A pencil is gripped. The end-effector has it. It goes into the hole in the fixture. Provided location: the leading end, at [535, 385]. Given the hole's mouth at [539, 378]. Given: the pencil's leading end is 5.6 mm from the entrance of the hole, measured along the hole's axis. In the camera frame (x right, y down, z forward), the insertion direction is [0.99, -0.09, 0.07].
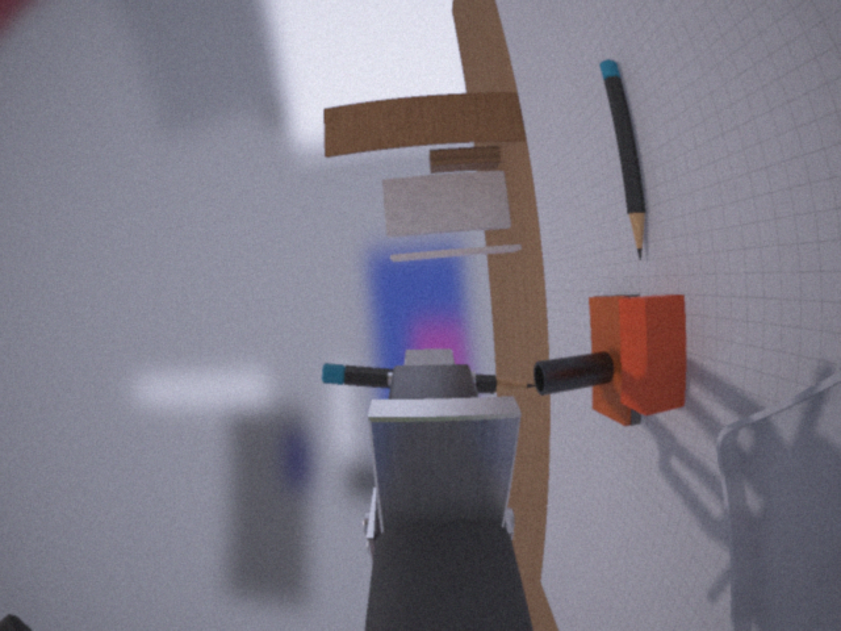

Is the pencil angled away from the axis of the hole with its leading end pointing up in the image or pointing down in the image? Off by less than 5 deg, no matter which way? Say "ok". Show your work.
Leading end at [535, 385]
50 mm back along its center line: [449, 382]
If it were straight, that would be at [448, 397]
The difference has a component of 15.0 px up in the image
At about 1.87 px/mm, that's 15.0 / 1.87 = 8.0 mm
Its tail end leans asin(8.0 / 50) = 9° that way, so its leading end points down in the image
So: Down
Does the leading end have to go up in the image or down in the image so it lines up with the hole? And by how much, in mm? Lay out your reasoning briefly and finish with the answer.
Leading end at [535, 385], hole at [539, 378]
Gap along the axis ≈ 5.6 mm
Pushed straight in, it lands at [544, 384]
Its miss has a component of 6.8 px down in the image
Scale that way ≈ 1.73 px/mm
Offset = 6.8 / 1.73 = 3.9 mm
So: 3.9 mm up
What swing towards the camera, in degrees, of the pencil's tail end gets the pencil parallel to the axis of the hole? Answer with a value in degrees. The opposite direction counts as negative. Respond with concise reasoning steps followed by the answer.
If it were straight, the pencil would be seen about 69° from end-on
It's seen about 65° from end-on
Its tail end leans 69 - 65 = 4° towards the camera, so its leading end points away from the camera
So: -4
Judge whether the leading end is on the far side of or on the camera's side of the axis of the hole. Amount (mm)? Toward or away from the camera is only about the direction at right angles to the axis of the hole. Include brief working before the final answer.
Leading end at [535, 385], hole at [539, 378]
Gap along the axis ≈ 5.6 mm
Pushed straight in, it lands at [544, 384]
Its miss has a component of 4.4 px towards the camera
Scale that way ≈ 0.63 px/mm
Offset = 4.4 / 0.63 = 7.0 mm
So: 7.0 mm to the camera's side
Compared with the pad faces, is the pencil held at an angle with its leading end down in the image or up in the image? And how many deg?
8 deg down
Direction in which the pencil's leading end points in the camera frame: [0.99, 0.09, 0.12]
